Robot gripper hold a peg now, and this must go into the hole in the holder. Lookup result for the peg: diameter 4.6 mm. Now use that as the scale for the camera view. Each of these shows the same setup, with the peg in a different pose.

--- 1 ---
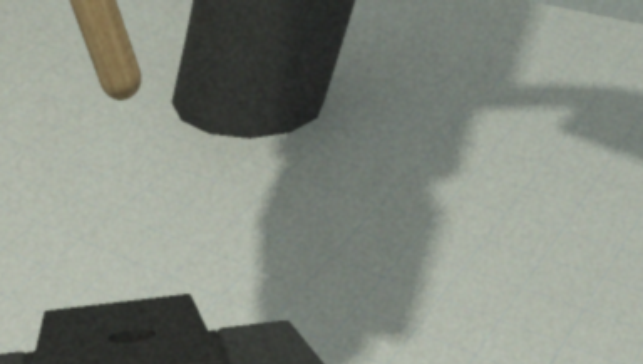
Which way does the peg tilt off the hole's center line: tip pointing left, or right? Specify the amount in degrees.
Right, 14.3°

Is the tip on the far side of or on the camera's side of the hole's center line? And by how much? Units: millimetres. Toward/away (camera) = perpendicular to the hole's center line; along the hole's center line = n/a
Camera's side, 0.2 mm

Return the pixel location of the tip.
(127, 98)

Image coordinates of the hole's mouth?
(131, 336)

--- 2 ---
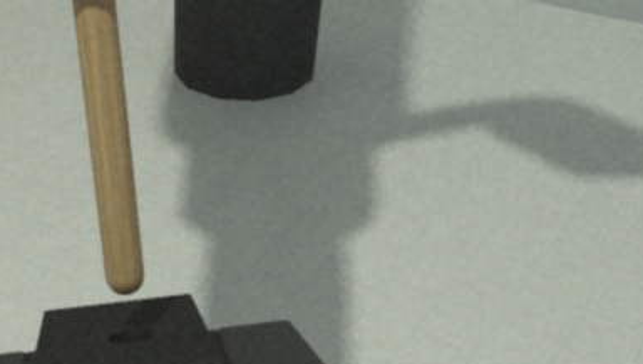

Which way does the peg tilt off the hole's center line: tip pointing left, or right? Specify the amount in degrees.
0.0°

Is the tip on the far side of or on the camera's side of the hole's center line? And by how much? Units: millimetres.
0.0 mm

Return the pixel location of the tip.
(127, 294)

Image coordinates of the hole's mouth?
(131, 336)

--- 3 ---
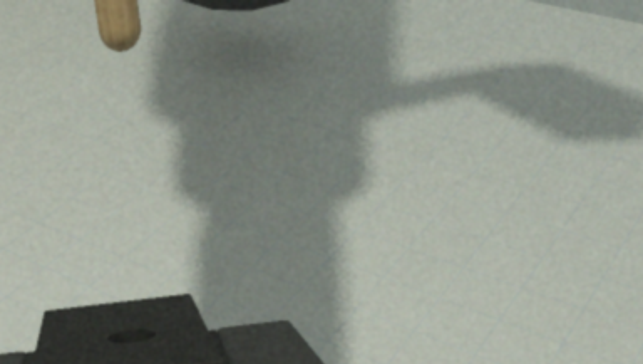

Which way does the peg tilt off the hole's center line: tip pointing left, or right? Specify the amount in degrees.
Right, 2.2°

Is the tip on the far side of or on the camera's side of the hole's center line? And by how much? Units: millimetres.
Far side, 0.4 mm

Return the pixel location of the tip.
(123, 51)

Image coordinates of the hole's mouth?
(131, 336)

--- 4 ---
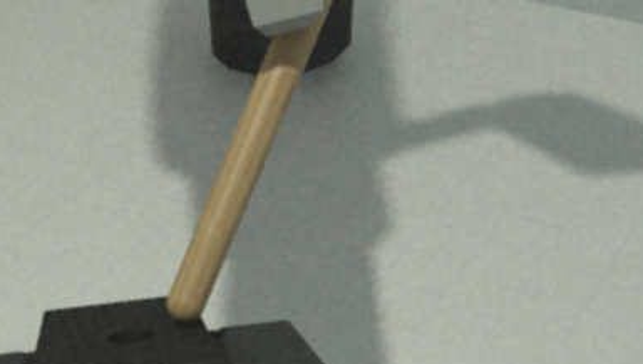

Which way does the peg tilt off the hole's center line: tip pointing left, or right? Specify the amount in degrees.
Left, 28.2°

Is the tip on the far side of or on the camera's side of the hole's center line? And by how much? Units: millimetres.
0.0 mm

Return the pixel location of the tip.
(178, 320)

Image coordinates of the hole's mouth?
(131, 336)

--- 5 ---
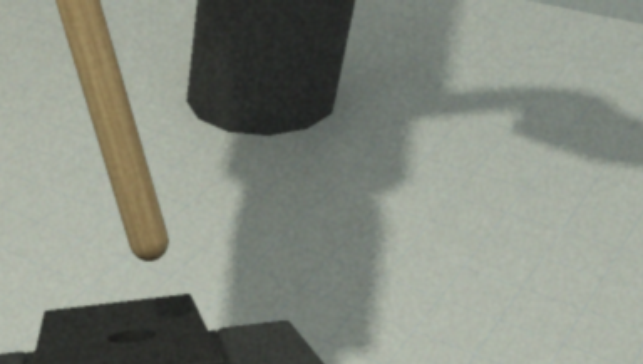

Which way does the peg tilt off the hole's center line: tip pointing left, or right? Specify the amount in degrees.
Right, 10.7°

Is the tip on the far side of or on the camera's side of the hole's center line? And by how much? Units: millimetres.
Camera's side, 1.0 mm

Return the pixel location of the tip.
(154, 260)

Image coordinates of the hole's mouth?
(131, 336)

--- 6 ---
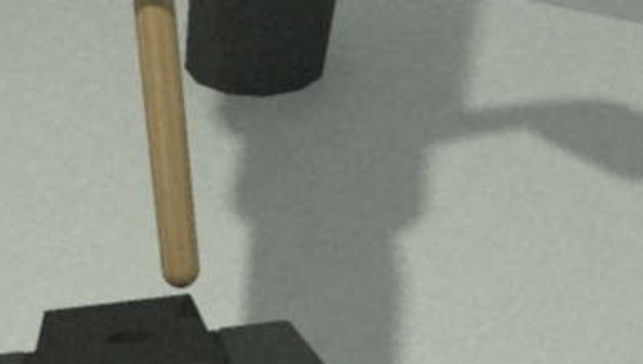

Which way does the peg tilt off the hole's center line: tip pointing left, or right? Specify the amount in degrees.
Right, 0.4°

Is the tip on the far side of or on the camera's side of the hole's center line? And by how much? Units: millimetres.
Far side, 2.8 mm

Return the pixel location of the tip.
(182, 287)

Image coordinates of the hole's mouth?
(131, 336)

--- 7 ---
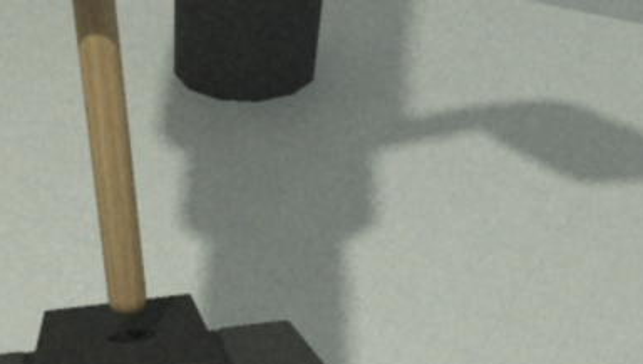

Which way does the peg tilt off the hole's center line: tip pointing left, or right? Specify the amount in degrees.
0.0°

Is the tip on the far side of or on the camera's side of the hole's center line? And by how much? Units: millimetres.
Far side, 0.3 mm

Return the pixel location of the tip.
(129, 315)

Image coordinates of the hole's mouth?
(131, 336)

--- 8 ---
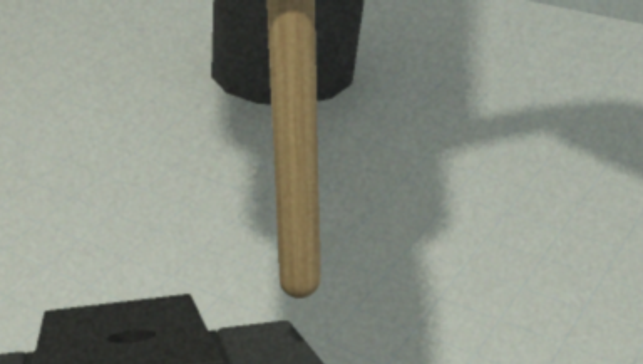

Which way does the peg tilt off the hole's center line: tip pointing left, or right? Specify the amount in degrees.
Left, 0.5°

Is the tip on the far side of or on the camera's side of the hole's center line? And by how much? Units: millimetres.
Camera's side, 2.8 mm

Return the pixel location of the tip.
(300, 297)

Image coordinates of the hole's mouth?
(131, 336)
